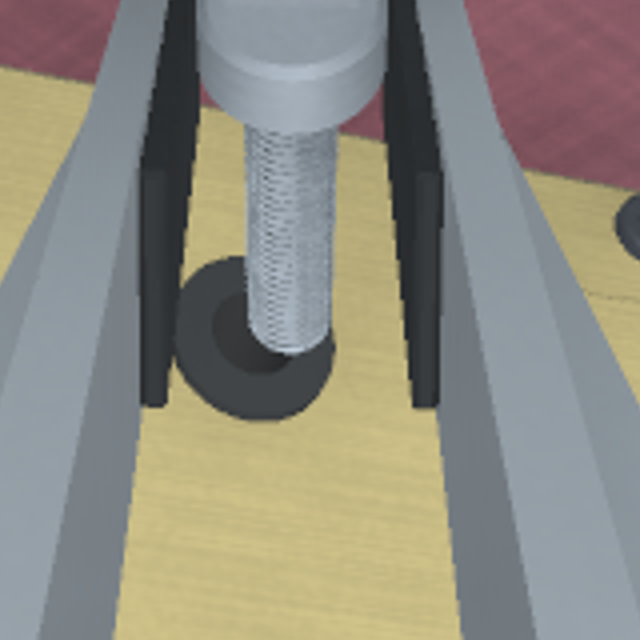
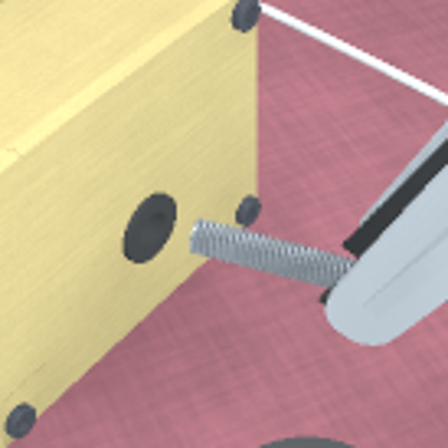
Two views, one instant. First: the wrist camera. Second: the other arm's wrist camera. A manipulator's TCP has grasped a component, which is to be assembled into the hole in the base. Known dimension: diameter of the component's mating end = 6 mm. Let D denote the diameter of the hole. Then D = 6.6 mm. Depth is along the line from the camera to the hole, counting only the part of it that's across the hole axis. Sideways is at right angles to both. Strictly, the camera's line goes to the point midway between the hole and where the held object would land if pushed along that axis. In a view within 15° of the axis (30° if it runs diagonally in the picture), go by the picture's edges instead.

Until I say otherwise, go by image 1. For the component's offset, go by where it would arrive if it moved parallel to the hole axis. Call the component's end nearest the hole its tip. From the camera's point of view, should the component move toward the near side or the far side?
Toward the far side.
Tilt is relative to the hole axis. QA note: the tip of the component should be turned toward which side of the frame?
Left
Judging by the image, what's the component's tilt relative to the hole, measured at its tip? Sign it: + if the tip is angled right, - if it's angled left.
16°
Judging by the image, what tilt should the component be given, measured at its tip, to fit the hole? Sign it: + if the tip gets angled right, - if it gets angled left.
-16°
